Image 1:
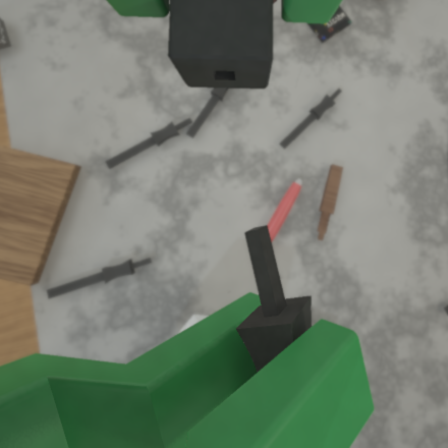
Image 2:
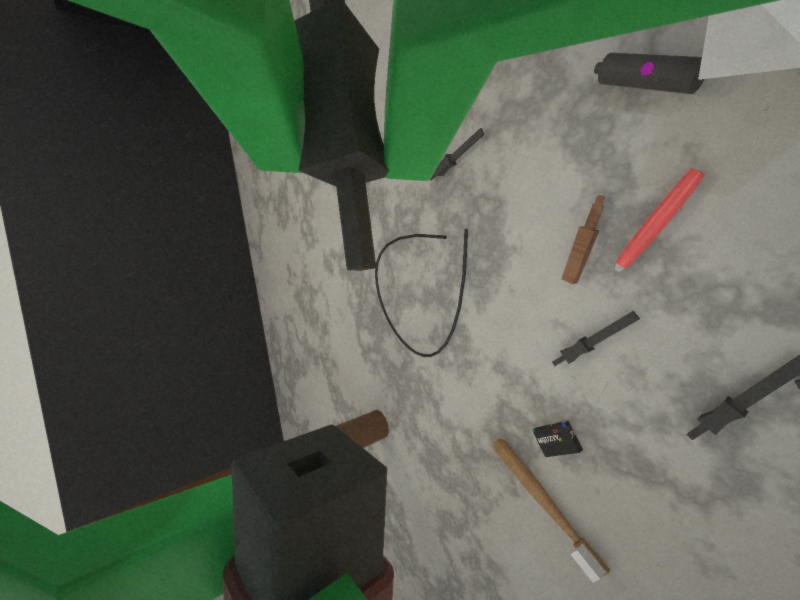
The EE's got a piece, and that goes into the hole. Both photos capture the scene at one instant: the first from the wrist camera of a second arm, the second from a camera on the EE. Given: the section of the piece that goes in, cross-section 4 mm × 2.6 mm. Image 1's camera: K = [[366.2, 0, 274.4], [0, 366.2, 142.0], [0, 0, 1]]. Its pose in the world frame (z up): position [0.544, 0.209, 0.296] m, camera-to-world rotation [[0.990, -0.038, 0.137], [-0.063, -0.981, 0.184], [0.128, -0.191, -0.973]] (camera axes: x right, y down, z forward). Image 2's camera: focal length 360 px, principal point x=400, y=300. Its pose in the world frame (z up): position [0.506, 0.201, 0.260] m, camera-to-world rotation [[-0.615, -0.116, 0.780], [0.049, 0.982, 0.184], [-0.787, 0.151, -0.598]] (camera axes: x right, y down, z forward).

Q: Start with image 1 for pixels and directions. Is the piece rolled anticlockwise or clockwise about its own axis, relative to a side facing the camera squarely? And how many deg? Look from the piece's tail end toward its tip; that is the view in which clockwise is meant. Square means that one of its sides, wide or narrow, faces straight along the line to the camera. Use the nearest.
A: Anticlockwise, 26°
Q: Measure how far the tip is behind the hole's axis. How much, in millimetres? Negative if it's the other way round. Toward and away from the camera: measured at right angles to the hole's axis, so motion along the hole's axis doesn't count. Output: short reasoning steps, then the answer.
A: Image 1: tip at x=256, y=228, hole at x=224, y=75
Image 2: tip at x=362, y=269, hole at x=309, y=463
Let g be the gap along the axis, d the offset away from image 1's camera, and s the offset to the right in image 1
s ≈ 5.3 mm
In image 1 it looks 25.0 mm out along the axis: 0.96 g + 0.29 d - 0.01 s = 25.0
In image 2 it looks 7.1 mm across the axis (right is positive): 0.9 d - 0.45 s = 7.1
Solving: g = 22.9 mm, d = 10.5 mm
Answer: 10.5
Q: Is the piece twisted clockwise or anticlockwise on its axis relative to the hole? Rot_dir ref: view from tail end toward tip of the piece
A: Anticlockwise
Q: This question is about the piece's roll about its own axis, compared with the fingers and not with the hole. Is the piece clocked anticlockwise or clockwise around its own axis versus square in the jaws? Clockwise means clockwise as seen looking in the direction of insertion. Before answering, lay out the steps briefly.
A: Across its tip, its midline runs from x=249, y=229 to x=262, y=226
Square in the fingers, that would run from x=251, y=228 to x=260, y=227
So it's rolled about 28° clockwise
Answer: Clockwise
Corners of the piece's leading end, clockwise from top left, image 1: x=244, y=232, x=254, y=227, x=267, y=224, x=258, y=229
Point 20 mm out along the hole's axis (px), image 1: x=221, y=215
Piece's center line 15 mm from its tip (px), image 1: x=277, y=319
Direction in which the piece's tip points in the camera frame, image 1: [-0.24, -0.96, 0.11]
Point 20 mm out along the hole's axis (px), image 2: x=310, y=303
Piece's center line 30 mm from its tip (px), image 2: x=335, y=57
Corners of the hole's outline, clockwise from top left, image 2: x=286, y=463, x=319, y=450, x=332, y=462, x=298, y=477
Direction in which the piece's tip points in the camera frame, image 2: [0.13, 0.99, 0.01]
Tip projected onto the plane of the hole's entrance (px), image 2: x=357, y=419
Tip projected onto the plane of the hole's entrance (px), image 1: x=257, y=94
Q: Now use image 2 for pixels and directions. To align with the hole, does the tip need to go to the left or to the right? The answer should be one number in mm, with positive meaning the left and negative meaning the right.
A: 6.3
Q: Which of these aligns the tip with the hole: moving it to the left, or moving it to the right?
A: Left
